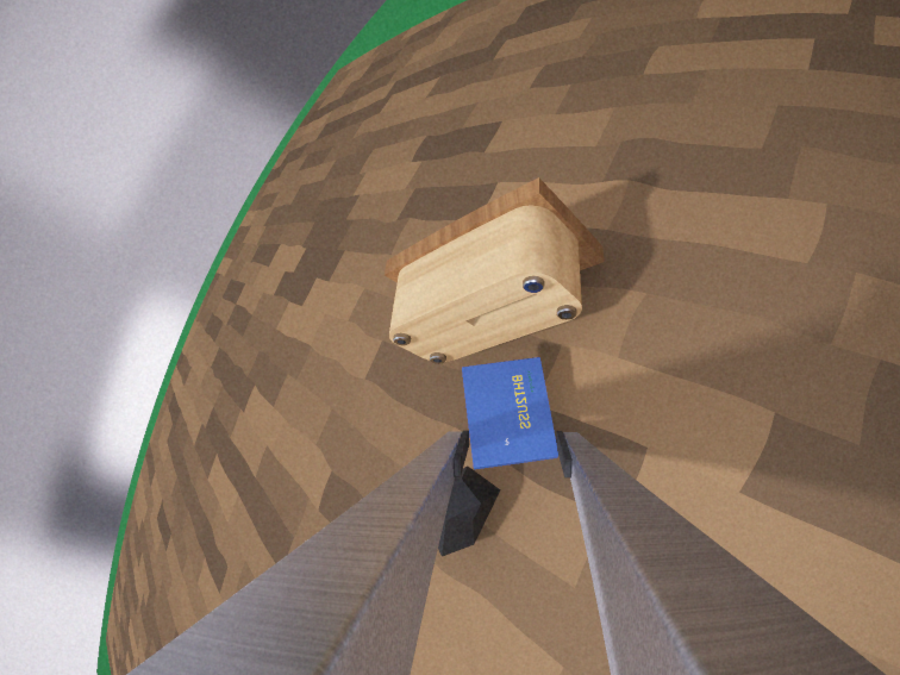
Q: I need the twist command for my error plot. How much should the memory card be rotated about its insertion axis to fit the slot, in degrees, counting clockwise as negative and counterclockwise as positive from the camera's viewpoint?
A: 36.9°
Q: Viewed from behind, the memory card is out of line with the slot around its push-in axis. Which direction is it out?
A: Clockwise
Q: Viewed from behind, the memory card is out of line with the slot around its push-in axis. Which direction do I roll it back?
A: Counterclockwise
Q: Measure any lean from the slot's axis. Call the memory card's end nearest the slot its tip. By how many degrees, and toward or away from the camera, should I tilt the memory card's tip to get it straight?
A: 2.7 degrees, toward the camera.
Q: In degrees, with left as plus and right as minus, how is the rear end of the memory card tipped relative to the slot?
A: -9.5°
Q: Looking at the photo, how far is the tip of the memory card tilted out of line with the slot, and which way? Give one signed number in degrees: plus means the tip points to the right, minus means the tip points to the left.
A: -9.5°
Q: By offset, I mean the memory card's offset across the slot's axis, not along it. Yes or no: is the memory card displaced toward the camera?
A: No
